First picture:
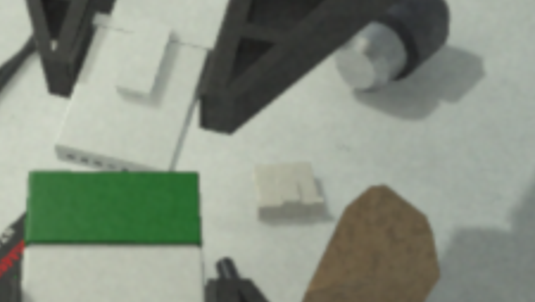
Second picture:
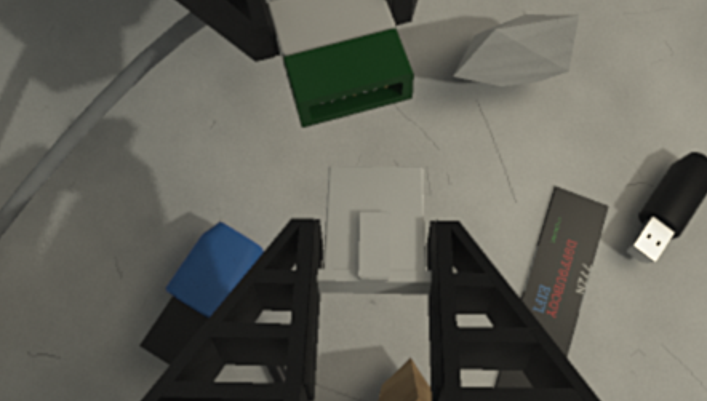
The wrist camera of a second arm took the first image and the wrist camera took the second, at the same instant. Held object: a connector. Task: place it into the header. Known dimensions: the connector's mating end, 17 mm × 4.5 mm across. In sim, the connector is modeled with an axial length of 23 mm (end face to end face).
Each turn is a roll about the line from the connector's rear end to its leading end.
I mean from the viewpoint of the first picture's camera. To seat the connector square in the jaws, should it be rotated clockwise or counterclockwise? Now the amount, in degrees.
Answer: 0°
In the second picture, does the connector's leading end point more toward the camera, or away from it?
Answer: Away
